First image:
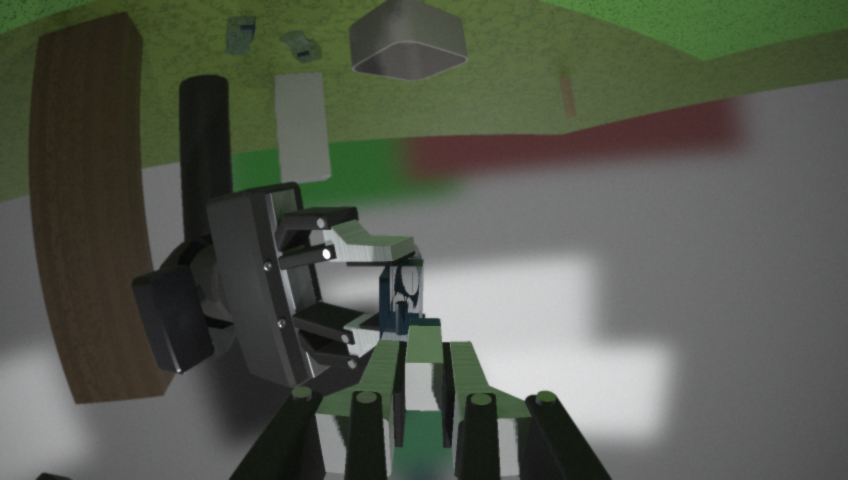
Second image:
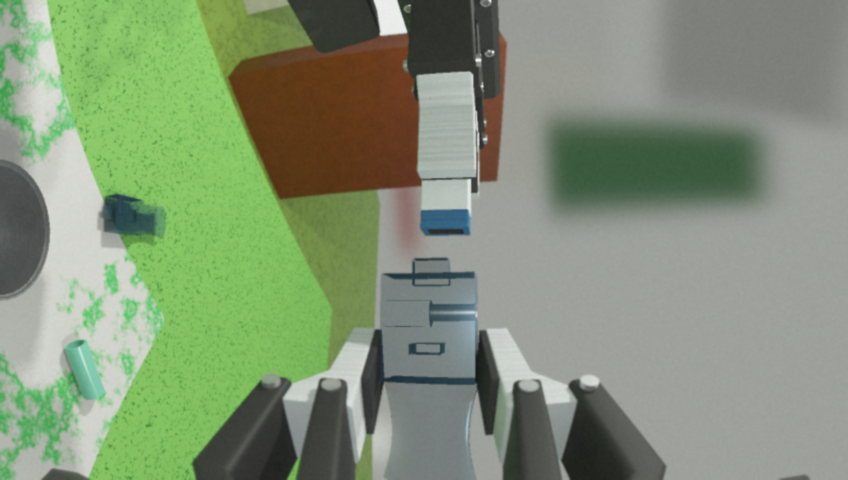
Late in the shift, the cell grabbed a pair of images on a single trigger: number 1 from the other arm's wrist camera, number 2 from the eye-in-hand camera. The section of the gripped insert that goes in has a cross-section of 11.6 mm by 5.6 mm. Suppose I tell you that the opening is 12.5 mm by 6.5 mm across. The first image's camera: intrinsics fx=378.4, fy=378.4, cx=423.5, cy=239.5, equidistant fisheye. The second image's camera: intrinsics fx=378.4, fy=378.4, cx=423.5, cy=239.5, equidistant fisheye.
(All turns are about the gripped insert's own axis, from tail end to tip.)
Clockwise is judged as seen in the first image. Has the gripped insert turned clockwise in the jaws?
yes
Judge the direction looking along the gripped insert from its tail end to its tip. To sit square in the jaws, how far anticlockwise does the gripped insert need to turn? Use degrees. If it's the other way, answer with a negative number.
-10
